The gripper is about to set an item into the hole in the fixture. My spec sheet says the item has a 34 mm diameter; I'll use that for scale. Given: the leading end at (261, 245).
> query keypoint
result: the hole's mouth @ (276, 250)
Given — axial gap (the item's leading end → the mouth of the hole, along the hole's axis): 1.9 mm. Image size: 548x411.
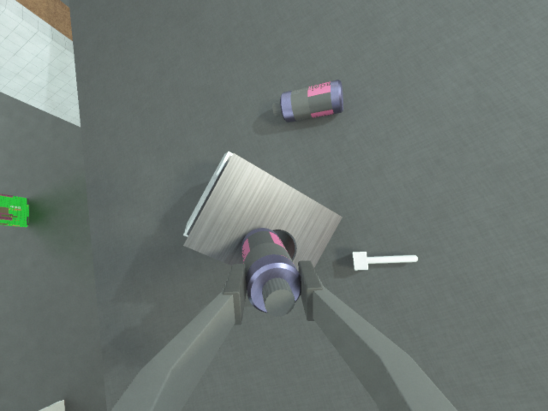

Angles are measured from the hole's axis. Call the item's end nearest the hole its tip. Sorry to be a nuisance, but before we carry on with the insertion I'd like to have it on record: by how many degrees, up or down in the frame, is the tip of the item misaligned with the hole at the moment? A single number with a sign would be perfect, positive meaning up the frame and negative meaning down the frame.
+4°

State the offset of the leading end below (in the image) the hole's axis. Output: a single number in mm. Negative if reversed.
-7

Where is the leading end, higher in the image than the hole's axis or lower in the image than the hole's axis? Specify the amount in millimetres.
higher, 7 mm

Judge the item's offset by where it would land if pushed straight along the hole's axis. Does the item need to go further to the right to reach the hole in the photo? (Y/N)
Y

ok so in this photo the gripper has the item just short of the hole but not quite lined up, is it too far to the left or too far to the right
too far to the left
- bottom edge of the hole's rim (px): (276, 269)
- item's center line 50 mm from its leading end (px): (271, 275)
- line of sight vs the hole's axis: 26°
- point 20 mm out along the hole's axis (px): (283, 259)
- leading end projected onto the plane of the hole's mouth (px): (260, 245)
